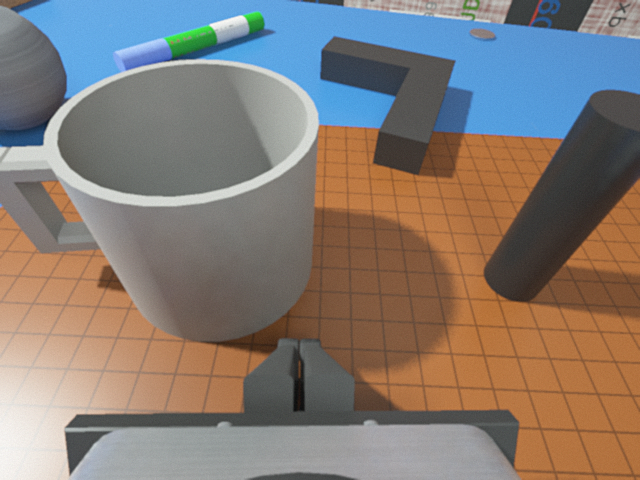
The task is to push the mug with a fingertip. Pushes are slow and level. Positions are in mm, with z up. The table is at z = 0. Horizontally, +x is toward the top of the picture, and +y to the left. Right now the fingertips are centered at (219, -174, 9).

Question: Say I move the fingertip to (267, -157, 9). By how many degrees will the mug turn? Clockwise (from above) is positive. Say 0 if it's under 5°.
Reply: -19

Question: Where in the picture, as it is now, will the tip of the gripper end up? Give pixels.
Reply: (264, 259)

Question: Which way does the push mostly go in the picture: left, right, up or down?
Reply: up

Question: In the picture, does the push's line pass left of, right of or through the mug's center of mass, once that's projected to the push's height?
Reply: Right of it
